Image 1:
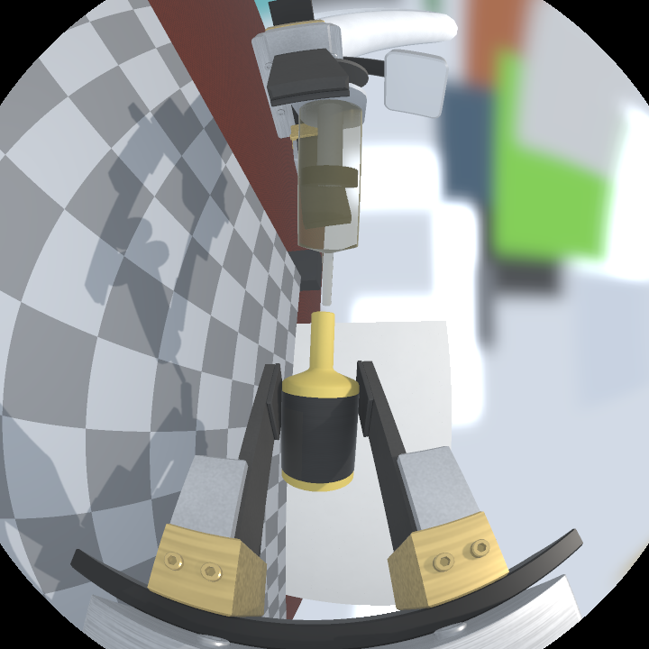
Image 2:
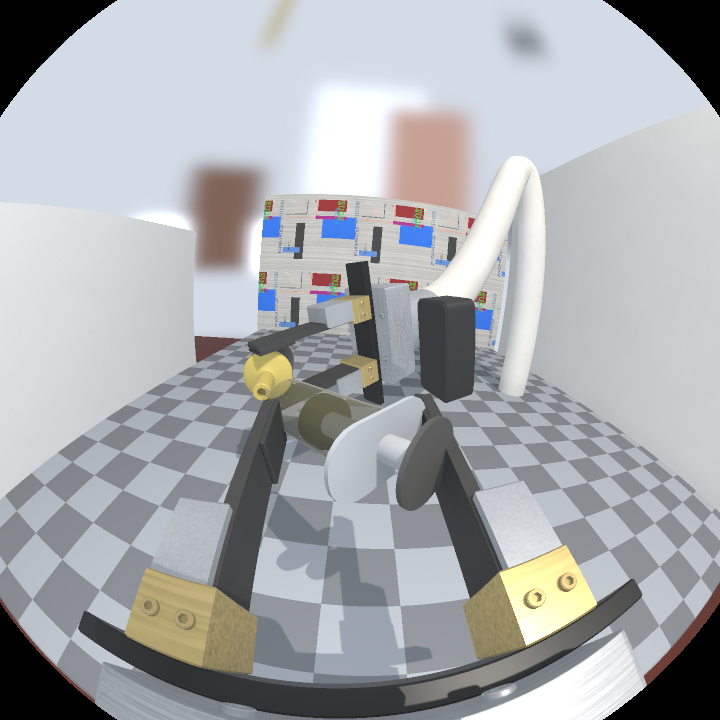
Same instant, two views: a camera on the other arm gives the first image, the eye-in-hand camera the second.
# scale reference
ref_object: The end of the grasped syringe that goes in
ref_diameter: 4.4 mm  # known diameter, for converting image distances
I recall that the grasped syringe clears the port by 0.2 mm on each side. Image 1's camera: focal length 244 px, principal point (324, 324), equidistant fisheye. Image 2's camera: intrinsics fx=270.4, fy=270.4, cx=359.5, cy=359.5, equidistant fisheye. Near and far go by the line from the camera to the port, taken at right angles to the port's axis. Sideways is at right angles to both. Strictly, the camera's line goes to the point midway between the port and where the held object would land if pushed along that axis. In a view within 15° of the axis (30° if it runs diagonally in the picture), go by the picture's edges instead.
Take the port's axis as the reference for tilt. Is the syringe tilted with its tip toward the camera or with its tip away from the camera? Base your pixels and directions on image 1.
It's tilted 34° with its tip away from the camera.
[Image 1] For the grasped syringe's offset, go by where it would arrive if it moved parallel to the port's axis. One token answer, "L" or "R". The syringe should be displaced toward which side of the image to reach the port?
L
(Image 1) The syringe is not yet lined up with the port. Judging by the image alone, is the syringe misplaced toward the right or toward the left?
Toward the right
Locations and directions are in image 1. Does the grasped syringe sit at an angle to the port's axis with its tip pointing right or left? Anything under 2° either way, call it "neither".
neither
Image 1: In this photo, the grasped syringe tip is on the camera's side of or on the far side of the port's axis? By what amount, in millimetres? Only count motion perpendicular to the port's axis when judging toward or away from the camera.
2.5 mm to the camera's side
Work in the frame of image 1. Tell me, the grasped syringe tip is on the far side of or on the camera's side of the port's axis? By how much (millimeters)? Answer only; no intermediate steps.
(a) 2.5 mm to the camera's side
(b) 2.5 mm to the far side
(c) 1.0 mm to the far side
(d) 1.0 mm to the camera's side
a
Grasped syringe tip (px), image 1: (326, 304)
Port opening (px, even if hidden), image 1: (323, 313)
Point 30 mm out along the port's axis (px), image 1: (325, 245)
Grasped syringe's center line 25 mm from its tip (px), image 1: (328, 241)
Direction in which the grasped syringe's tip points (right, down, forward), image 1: [-0.02, 0.89, 0.46]
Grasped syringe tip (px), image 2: (264, 391)
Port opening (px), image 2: (261, 392)
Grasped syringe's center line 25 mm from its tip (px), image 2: (290, 404)
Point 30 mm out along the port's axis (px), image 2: (252, 419)
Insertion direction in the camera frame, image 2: [-0.21, -0.25, 0.94]
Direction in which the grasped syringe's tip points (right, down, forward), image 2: [-0.72, -0.13, 0.68]
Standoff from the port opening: 3.2 mm
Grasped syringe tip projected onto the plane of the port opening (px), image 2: (265, 389)
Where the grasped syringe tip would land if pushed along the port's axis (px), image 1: (326, 312)
